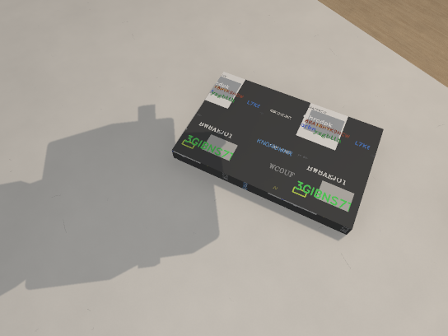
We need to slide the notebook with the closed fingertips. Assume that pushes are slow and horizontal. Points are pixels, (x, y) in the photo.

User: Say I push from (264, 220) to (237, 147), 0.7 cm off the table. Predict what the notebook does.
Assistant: It slides, and turns clockwise by about 25° (seen from above).
